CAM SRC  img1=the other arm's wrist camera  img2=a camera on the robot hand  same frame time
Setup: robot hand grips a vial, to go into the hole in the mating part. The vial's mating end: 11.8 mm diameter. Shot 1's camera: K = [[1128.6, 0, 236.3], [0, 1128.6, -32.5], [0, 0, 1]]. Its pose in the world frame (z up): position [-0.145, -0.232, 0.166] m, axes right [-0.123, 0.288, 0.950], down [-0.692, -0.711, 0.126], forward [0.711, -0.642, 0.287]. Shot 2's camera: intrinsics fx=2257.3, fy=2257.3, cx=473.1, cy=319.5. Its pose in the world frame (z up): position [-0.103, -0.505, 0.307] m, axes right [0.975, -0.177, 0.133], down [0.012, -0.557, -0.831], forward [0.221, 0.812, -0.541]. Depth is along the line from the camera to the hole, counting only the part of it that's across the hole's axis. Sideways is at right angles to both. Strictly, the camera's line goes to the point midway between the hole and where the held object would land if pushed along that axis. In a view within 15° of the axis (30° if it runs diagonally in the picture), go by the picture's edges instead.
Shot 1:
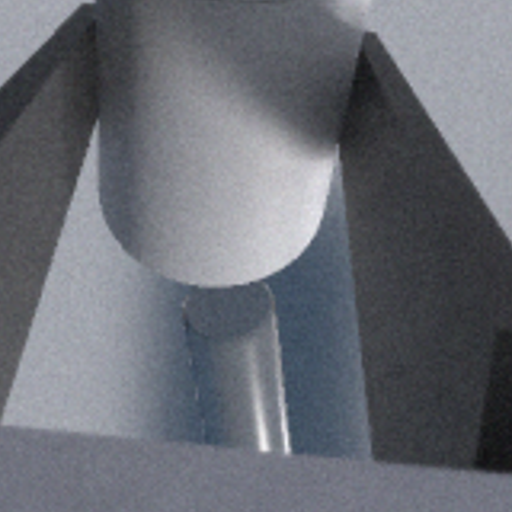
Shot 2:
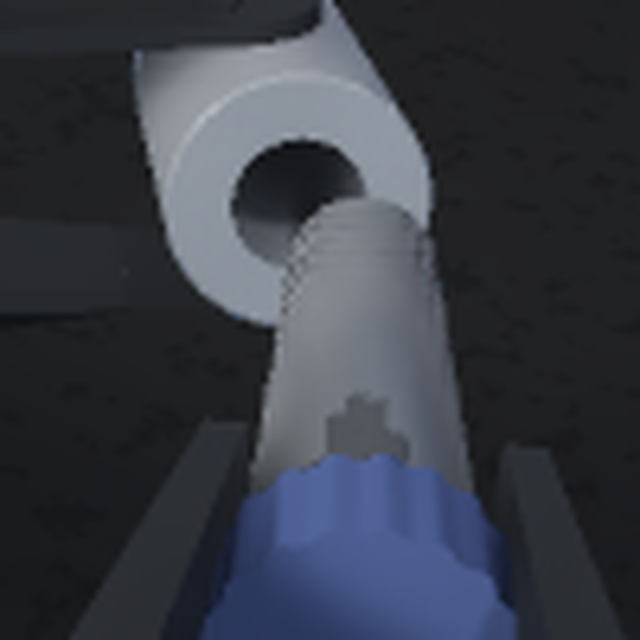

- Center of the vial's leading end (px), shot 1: (227, 303)
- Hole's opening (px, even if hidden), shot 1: (212, 187)
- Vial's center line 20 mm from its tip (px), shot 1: (241, 397)
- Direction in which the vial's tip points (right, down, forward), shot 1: [-0.09, -0.81, -0.57]
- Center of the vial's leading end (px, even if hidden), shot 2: (362, 268)
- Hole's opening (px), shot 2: (300, 205)
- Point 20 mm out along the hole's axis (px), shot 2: (331, 281)
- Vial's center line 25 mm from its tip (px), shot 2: (362, 338)
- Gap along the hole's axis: 27.1 mm
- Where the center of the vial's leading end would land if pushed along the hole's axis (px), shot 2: (316, 166)
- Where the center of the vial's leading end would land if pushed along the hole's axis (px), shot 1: (244, 176)

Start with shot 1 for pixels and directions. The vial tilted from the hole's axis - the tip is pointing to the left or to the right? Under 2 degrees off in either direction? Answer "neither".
Left

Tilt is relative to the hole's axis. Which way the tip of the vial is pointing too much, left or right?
It points too much to the left.

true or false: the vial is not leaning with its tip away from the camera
false

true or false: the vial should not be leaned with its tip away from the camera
true

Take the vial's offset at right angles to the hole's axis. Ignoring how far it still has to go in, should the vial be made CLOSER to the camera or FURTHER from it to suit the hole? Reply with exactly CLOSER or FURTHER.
CLOSER

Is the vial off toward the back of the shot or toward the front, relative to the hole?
Toward the back

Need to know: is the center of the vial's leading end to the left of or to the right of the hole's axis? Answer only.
Right

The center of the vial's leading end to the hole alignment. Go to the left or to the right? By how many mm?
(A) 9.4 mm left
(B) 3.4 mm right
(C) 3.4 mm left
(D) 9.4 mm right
C

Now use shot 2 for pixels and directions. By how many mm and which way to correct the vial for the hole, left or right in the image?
2.7 mm left

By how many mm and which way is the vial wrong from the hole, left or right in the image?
2.7 mm right

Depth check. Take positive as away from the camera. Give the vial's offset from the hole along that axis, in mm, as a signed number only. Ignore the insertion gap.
-2.8
